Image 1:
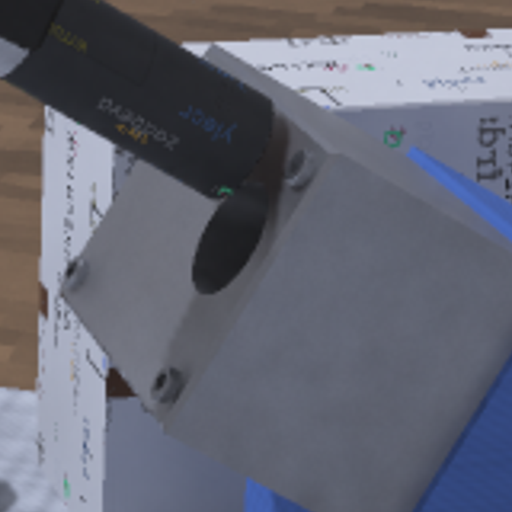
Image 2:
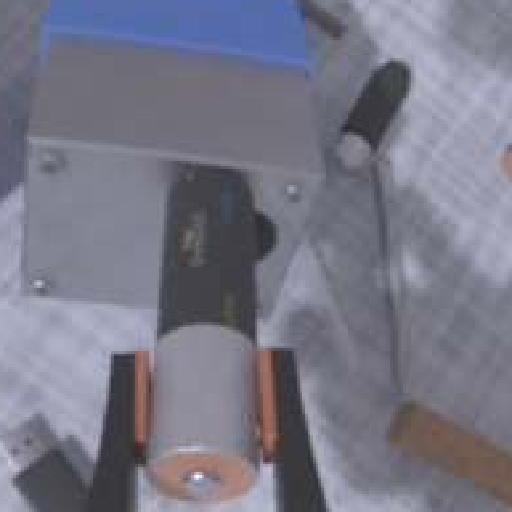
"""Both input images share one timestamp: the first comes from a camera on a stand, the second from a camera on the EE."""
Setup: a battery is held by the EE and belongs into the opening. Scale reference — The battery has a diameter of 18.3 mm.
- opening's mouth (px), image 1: [230, 237]
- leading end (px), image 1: [241, 149]
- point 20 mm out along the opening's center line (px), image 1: [125, 178]
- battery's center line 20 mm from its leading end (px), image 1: [136, 88]
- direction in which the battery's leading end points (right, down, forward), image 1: [0.82, 0.50, 0.27]
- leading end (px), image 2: [210, 202]
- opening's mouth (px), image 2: [234, 238]
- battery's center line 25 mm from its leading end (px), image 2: [208, 291]
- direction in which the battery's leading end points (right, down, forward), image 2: [0.06, -0.82, 0.57]
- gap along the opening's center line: 2.6 mm
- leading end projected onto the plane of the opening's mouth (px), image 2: [209, 194]
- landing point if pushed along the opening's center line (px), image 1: [254, 156]
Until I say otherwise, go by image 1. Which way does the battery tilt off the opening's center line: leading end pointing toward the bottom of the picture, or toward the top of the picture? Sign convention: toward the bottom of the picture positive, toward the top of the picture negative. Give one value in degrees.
0
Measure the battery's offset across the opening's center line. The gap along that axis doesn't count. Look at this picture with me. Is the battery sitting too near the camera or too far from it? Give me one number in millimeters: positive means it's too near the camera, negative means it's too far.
-6.5 mm
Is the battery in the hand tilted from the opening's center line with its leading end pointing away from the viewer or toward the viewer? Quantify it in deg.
3° toward
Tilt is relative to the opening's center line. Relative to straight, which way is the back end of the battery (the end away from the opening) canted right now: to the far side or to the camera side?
Far side
